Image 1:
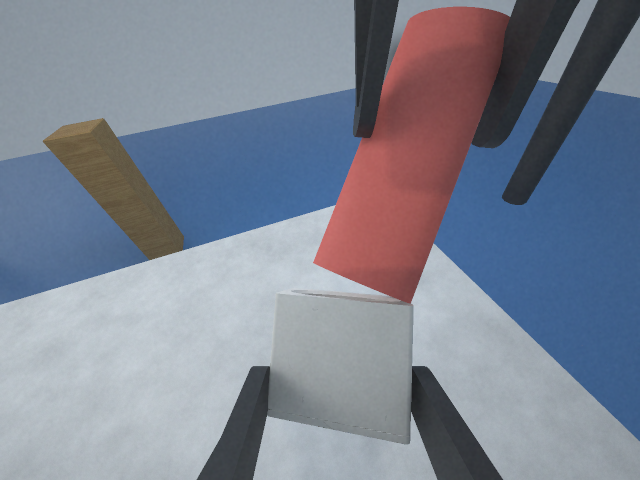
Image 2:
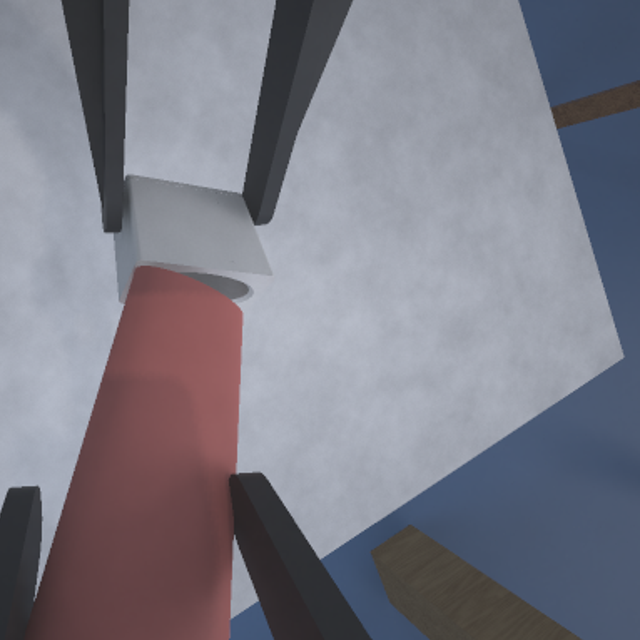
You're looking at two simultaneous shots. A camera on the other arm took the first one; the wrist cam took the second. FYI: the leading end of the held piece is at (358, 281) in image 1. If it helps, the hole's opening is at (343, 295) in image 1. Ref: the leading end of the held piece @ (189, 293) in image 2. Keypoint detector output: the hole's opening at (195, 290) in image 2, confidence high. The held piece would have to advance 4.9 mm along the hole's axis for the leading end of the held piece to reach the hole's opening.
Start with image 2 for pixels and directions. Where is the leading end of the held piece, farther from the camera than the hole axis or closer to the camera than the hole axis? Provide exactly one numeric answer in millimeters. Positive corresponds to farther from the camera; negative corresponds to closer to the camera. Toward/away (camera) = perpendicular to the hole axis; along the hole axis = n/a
-6.1

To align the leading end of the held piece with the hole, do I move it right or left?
Right

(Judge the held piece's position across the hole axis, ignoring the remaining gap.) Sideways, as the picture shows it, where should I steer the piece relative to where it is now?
Further right

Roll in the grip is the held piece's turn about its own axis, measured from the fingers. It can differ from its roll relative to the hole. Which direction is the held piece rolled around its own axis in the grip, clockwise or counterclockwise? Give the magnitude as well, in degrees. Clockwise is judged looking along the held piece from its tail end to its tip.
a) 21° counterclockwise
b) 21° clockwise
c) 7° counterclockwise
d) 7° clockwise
b

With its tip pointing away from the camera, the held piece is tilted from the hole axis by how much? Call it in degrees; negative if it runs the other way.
9

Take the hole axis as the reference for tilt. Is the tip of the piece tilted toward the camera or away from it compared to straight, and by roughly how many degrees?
Away from the camera, 9°

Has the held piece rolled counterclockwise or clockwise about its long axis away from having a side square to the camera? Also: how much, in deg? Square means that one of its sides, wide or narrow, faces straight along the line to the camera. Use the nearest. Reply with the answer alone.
23° clockwise

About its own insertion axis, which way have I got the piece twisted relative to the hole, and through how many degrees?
Clockwise, through 7 degrees.

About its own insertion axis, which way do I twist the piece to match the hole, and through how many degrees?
Counterclockwise, through 7 degrees.
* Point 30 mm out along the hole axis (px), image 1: (348, 202)
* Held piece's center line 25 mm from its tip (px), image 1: (388, 204)
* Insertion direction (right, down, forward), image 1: [-0.06, 0.99, -0.10]
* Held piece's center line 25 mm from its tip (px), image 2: (175, 380)
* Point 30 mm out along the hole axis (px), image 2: (219, 396)
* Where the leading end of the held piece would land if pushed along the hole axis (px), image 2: (186, 278)
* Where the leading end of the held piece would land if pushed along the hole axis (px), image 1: (357, 298)
